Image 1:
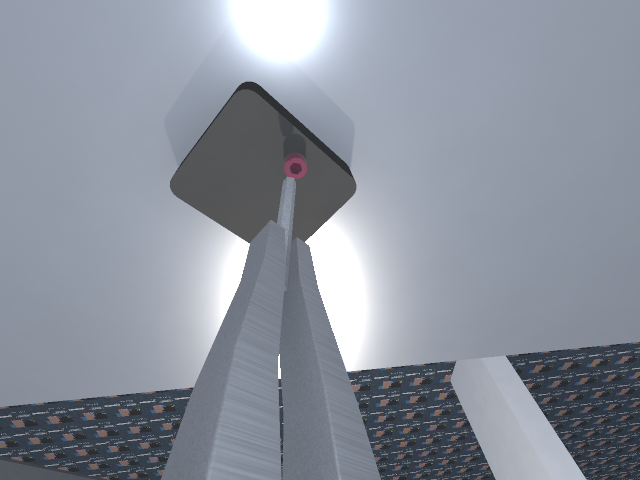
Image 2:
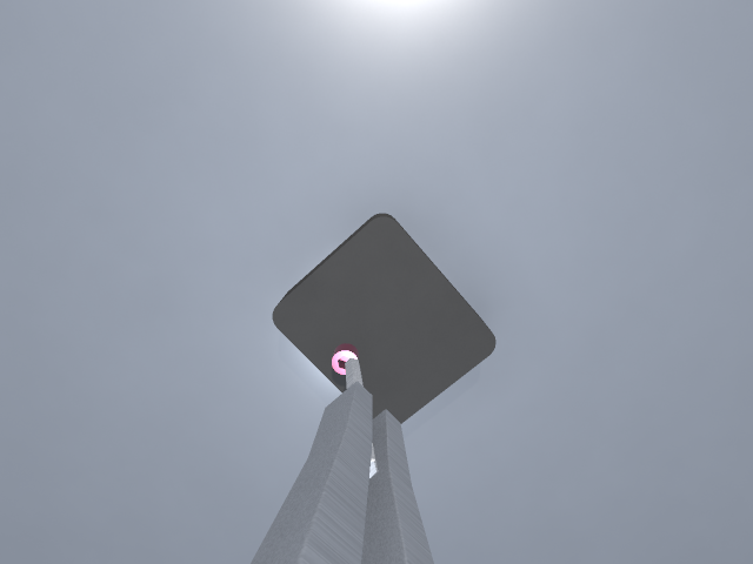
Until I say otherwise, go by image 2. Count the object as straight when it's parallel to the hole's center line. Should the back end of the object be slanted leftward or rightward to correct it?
It should be slanted leftward.
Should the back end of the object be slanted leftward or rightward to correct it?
It should be slanted leftward.
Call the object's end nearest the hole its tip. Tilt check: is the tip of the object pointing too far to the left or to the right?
left
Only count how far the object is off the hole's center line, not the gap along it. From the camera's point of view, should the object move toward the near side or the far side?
Toward the far side.
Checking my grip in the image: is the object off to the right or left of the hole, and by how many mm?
Right, 3.5 mm
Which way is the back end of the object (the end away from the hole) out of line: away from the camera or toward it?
Toward it
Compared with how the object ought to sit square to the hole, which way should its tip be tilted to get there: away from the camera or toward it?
Toward it
